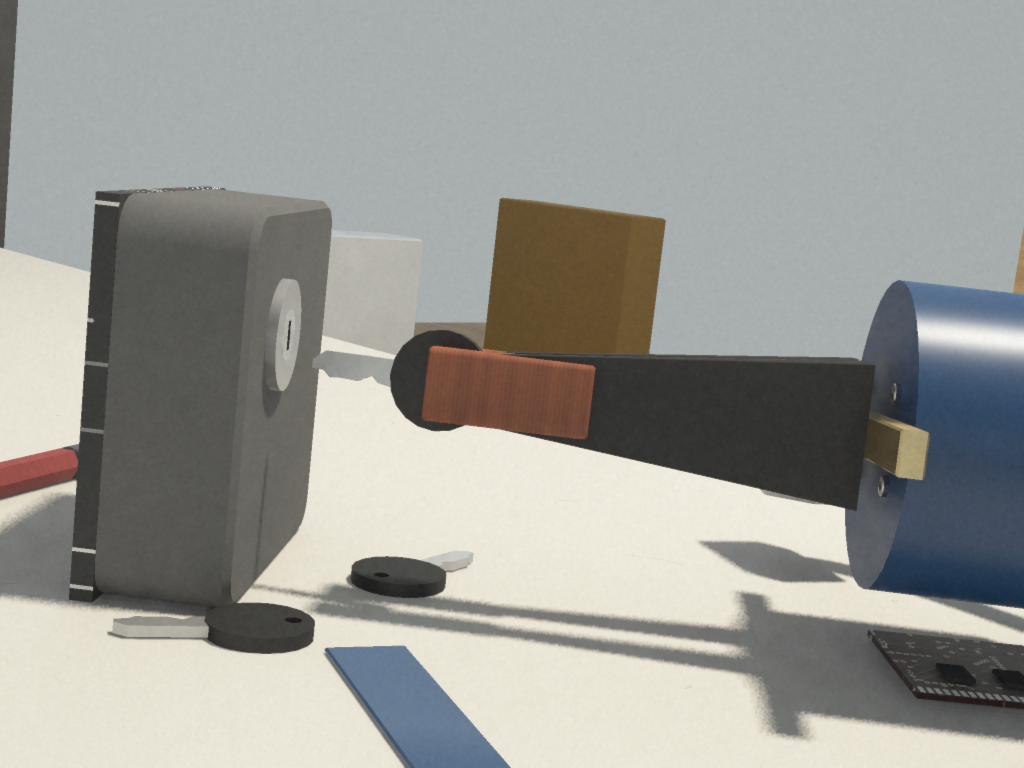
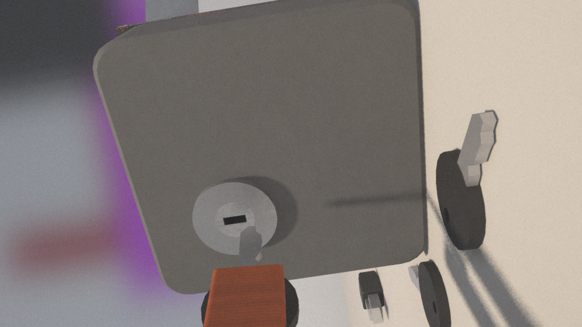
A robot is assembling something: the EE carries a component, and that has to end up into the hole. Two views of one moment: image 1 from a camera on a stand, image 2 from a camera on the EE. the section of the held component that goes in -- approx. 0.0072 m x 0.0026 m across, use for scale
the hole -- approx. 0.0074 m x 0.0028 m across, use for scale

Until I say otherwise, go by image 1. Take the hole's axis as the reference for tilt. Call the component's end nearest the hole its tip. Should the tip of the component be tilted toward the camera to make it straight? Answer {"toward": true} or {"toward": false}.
{"toward": true}
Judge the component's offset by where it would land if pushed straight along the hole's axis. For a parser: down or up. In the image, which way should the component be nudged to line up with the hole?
up
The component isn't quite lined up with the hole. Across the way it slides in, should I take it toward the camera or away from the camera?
toward
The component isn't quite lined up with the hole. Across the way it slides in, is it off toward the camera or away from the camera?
away
